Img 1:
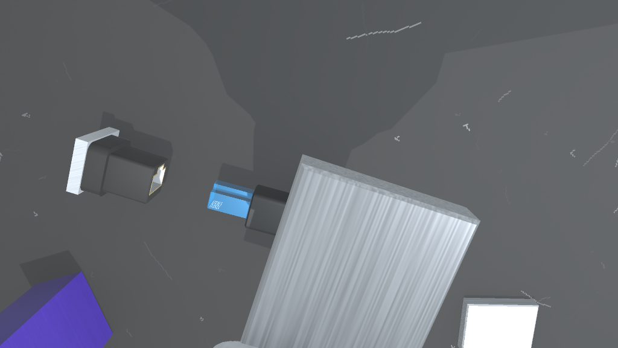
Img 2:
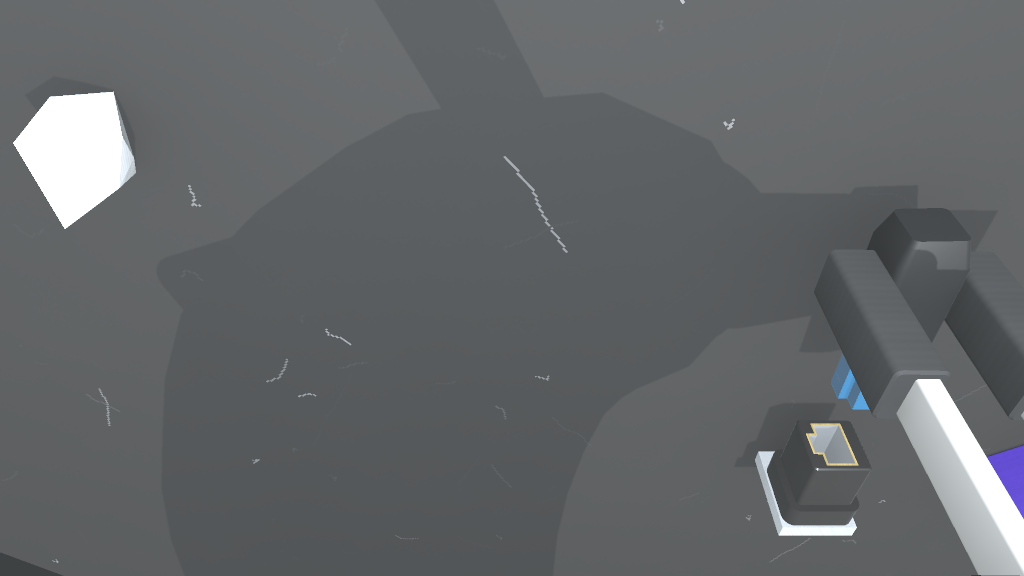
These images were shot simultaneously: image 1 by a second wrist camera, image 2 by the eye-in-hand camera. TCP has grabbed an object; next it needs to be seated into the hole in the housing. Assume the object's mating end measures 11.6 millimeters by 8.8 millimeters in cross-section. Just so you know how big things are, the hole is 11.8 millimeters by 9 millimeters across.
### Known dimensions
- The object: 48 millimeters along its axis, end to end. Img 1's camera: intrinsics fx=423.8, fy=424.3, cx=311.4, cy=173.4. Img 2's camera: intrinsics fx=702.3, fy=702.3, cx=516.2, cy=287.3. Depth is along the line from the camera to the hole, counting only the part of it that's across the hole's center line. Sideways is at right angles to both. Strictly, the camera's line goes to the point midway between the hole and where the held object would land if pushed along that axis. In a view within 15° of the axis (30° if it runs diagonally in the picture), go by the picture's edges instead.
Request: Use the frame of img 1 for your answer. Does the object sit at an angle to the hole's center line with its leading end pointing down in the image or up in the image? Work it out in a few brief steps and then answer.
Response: Leading end at (212, 195)
20 mm back along its center line: (263, 208)
If it were straight, that would be at (262, 210)
The difference has a component of 2.3 px up in the image
At about 2.64 px/mm, that's 2.3 / 2.64 = 0.9 mm
Its tail end leans asin(0.9 / 20) = 3° that way, so its leading end points down in the image
Answer: Down
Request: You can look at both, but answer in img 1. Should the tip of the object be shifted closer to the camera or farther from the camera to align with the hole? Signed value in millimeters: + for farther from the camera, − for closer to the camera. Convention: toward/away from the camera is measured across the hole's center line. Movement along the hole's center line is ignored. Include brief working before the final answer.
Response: Img 1: leading end at (212, 195), hole at (157, 180)
Img 2: leading end at (857, 390), hole at (833, 443)
Let g be the gap along the axis, d the offset away from img 1's camera, and s the offset downward in img 1
s ≈ -1.0 mm
In img 1 it looks 20.1 mm out along the axis: 0.97 g + 0.25 d = 20.1
In img 2 it looks 13.7 mm out along the axis: 0.68 g + 0.7 d + 0.21 s = 13.7
Solving: g = 20.8 mm, d = -0.3 mm
Answer: 0.3
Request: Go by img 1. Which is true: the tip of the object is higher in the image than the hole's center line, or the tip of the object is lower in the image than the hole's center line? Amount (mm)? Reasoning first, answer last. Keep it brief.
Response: Leading end at (212, 195), hole at (157, 180)
Gap along the axis ≈ 20.9 mm
Pushed straight in, it lands at (158, 178)
Its miss has a component of 2.6 px up in the image
Scale that way ≈ 2.69 px/mm
Offset = 2.6 / 2.69 = 1.0 mm
Answer: Higher, 1.0 mm
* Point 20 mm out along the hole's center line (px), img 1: (209, 196)
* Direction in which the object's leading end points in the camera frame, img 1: [-0.96, -0.26, -0.07]
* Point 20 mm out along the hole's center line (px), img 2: (860, 393)
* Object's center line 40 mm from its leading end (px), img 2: (916, 258)
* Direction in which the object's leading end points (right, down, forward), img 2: [0.03, 0.75, 0.66]
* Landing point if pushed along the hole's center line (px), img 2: (829, 443)
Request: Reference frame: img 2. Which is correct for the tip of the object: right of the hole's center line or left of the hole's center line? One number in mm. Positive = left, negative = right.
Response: 0.8
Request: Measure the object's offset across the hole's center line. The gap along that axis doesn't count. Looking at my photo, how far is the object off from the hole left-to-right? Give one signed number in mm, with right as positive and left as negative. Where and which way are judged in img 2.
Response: -0.8 mm
